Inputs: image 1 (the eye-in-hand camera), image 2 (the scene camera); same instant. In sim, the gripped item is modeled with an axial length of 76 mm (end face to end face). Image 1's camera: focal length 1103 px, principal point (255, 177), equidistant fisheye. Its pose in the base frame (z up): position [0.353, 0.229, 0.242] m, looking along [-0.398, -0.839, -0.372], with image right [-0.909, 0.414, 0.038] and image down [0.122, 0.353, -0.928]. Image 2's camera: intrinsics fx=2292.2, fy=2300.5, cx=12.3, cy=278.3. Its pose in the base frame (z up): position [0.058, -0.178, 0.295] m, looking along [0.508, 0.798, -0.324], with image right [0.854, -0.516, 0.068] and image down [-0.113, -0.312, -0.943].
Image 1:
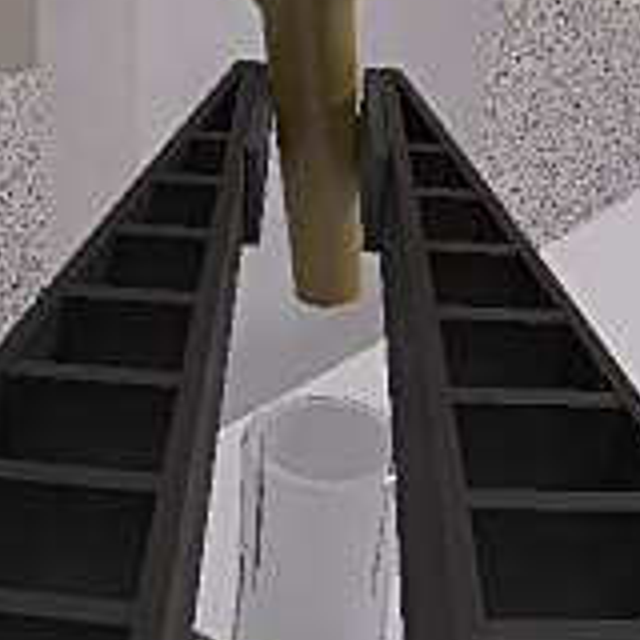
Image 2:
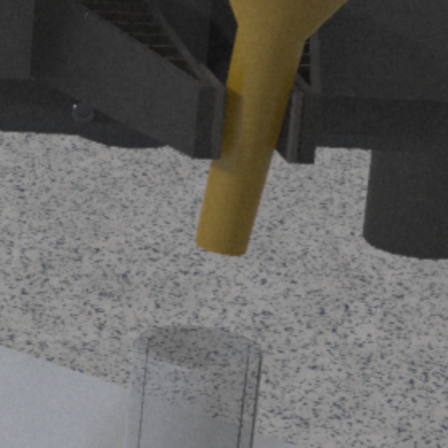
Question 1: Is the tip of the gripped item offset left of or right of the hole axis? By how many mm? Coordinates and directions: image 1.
1.4 mm left

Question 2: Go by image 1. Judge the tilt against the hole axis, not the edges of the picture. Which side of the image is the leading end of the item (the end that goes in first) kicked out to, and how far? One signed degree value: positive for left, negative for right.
-7°

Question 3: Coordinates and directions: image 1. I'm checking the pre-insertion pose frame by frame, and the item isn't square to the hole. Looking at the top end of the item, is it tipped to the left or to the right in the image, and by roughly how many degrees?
To the left, about 7°

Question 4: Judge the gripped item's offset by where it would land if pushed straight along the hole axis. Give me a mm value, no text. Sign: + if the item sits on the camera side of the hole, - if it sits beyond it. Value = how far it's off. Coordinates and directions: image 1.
-4.9
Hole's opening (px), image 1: (327, 440)
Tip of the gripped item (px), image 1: (329, 290)
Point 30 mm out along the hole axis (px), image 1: (344, 240)
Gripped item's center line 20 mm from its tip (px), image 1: (318, 146)
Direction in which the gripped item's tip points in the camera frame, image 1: [0.09, 0.93, 0.36]
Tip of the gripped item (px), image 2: (220, 246)
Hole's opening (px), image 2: (198, 347)
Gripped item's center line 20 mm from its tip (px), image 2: (247, 135)
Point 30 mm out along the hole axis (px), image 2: (214, 183)
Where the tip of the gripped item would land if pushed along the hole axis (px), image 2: (208, 357)
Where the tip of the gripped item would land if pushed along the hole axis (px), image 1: (318, 419)
